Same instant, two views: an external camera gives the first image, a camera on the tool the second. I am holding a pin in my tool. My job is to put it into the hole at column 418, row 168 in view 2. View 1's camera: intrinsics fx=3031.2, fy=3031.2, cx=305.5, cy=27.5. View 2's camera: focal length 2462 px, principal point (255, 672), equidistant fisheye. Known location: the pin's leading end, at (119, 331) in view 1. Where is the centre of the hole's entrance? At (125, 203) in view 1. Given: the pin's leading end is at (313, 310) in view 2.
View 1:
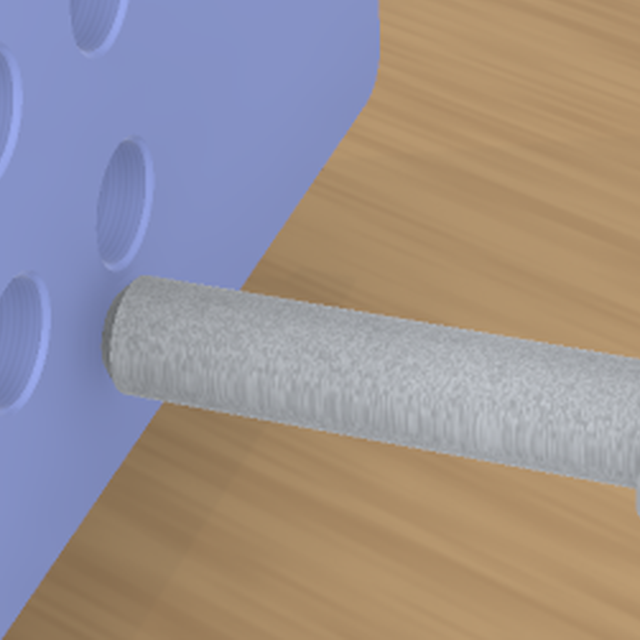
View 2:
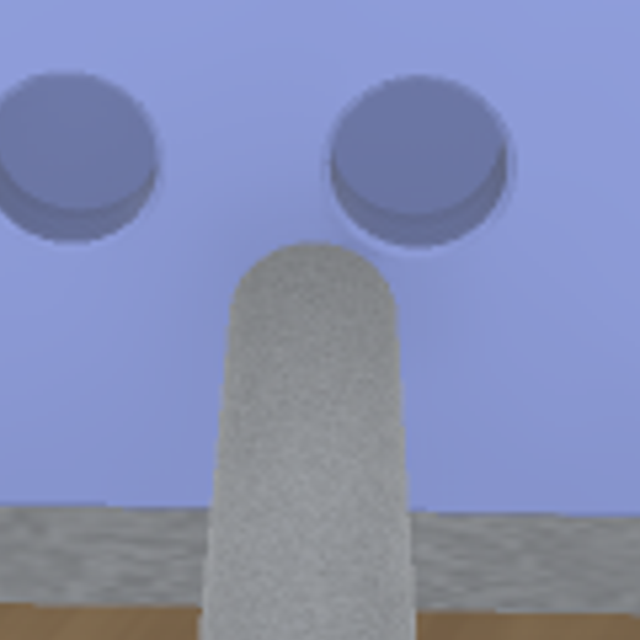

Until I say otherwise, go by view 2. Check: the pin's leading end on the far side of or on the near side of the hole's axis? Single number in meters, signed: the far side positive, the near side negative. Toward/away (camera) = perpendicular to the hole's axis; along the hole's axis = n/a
0.0090
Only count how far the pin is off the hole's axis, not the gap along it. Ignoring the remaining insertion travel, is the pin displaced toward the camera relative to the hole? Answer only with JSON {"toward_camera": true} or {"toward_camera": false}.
{"toward_camera": false}
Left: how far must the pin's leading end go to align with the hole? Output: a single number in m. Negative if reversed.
-0.0070
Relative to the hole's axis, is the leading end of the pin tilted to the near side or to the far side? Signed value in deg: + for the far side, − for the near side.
0.0
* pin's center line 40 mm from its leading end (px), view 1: (547, 407)
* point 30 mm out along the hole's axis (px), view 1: (441, 254)
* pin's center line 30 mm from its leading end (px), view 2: (309, 532)
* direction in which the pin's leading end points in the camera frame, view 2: [0.03, -0.53, 0.85]
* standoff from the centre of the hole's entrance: 0.0013 m
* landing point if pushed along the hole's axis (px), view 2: (313, 302)
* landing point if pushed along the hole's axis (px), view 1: (105, 329)
